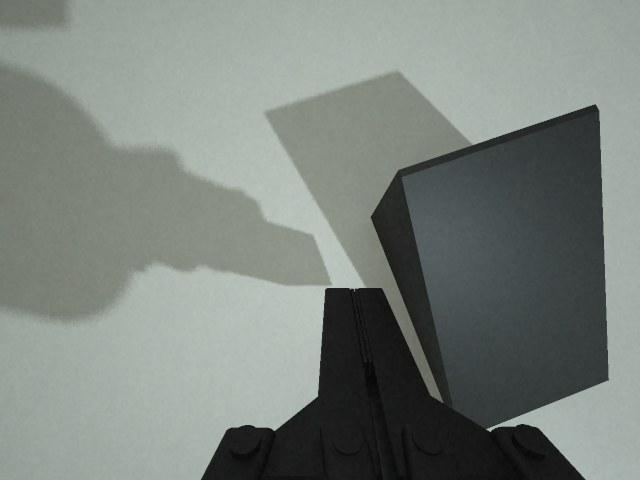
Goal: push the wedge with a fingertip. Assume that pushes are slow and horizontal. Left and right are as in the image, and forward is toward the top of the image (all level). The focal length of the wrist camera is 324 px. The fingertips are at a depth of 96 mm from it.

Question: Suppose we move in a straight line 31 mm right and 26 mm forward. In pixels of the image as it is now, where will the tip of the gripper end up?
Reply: [450, 222]

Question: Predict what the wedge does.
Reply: It slides, and turns clockwise by about 25° (seen from above).
